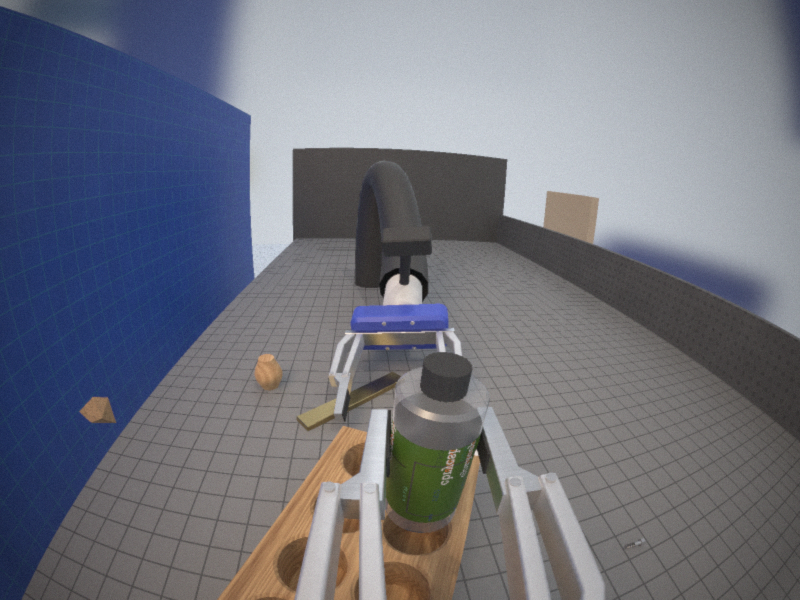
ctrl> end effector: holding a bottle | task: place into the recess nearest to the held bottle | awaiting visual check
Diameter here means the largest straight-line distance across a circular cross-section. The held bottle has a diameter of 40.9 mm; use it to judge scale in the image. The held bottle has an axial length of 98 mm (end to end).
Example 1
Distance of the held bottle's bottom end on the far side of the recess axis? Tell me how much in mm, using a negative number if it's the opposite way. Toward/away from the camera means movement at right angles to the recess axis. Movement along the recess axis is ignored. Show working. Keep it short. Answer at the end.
Lower end at (419, 505), recess at (416, 526)
Gap along the axis ≈ 28.9 mm
Pushed straight in, it lands at (416, 530)
Its miss has a component of 4.3 px closer to the camera
Scale that way ≈ 1.25 px/mm
Offset = 4.3 / 1.25 = 3.4 mm
So: -3.4
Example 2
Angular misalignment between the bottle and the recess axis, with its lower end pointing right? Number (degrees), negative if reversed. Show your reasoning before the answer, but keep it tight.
Lower end at (419, 505)
50 mm back along its center line: (432, 447)
If it were straight, that would be at (427, 446)
The difference has a component of 4.6 px right
At about 2.08 px/mm, that's 4.6 / 2.08 = 2.2 mm
Its rear end leans asin(2.2 / 50) = 3° that way, so its lower end points left
So: -3
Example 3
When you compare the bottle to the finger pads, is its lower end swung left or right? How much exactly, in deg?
5 degrees left
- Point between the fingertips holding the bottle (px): (432, 419)
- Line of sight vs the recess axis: 32 degrees
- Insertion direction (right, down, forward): [-0.04, 0.94, 0.34]
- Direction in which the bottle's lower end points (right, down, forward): [-0.08, 0.93, 0.35]
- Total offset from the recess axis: 3.5 mm
